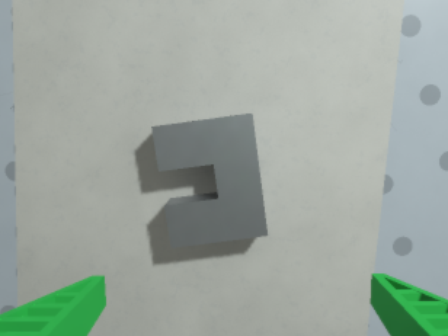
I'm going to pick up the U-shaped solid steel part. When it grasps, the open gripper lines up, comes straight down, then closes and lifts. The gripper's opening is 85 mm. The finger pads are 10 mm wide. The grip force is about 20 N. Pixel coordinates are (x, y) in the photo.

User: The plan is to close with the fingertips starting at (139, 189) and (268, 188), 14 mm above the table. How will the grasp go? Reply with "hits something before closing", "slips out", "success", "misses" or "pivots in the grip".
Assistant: success
